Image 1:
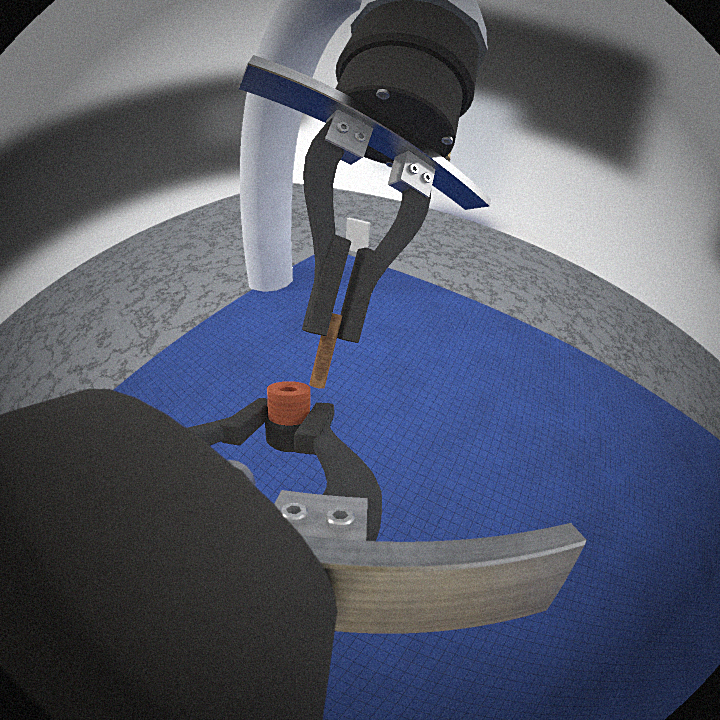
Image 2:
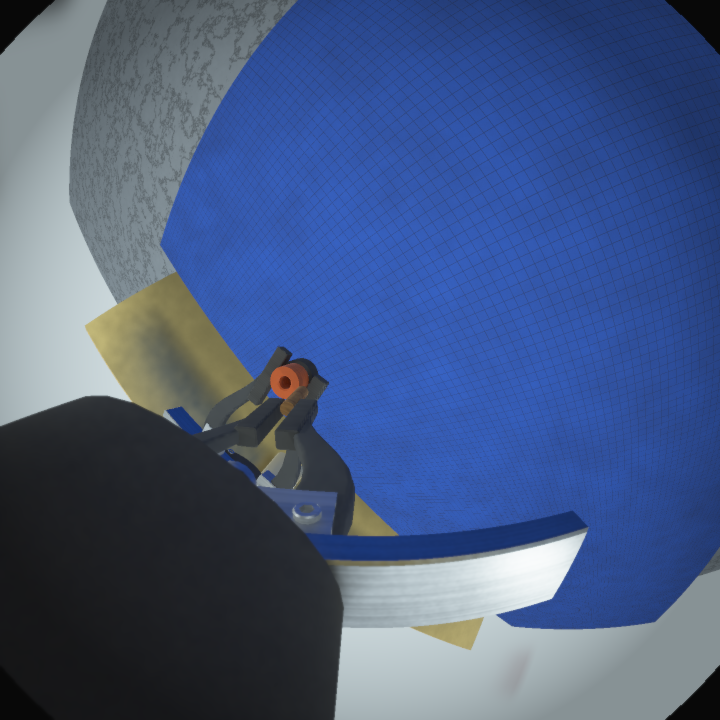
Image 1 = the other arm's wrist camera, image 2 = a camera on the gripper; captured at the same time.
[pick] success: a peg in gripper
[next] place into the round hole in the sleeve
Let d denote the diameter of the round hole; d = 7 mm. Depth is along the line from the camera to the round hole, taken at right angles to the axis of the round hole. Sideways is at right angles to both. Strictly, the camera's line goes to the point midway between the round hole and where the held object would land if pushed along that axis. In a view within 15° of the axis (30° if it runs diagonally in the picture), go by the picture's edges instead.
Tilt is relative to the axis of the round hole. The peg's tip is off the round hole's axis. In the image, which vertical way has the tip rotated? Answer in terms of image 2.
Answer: Up
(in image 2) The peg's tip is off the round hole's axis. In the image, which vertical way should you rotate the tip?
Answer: Down
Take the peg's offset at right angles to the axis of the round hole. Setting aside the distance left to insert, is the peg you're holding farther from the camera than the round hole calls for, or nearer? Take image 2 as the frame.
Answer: Nearer
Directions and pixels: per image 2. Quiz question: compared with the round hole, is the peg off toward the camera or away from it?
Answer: Toward it
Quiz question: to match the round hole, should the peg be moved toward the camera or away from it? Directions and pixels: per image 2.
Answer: Away from it
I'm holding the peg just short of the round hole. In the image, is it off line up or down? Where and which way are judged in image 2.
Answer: down
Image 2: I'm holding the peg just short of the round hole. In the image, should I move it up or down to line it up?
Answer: up
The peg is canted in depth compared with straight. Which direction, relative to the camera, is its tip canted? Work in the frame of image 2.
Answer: Away from the camera
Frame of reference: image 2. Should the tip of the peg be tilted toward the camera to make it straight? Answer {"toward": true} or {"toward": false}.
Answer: {"toward": true}
